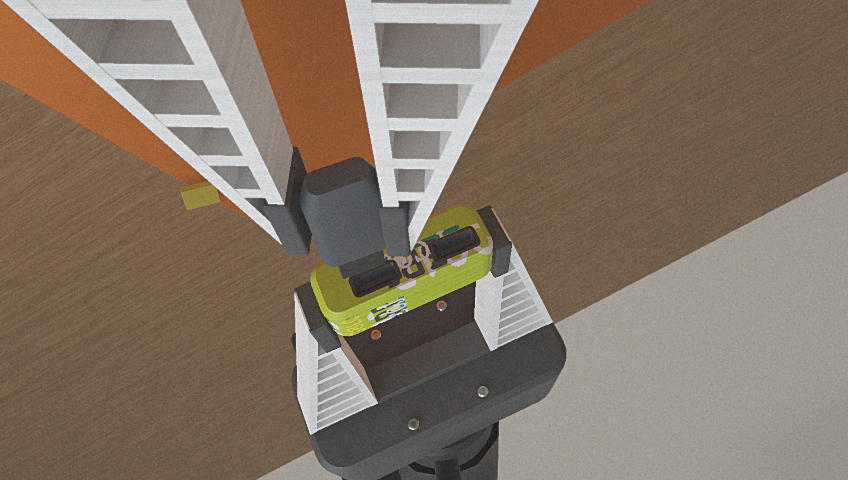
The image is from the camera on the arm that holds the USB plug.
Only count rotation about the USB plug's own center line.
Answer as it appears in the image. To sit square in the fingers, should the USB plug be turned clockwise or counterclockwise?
Clockwise

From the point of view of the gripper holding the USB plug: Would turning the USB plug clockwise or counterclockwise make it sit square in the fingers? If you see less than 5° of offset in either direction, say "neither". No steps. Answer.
Clockwise
